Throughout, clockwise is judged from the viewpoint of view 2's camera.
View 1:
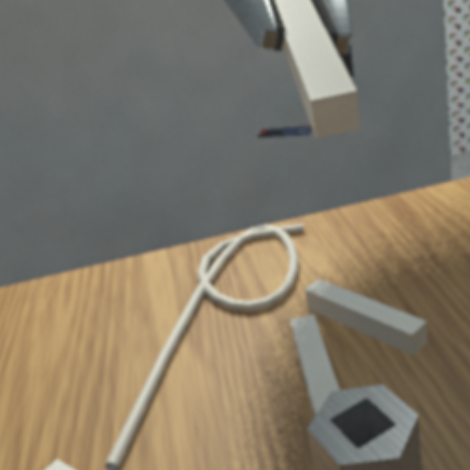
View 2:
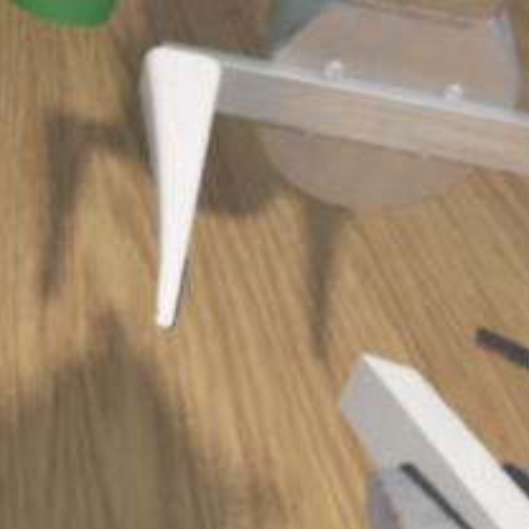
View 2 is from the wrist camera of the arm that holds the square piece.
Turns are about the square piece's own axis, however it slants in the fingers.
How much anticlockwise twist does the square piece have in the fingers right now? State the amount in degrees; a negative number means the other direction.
-18
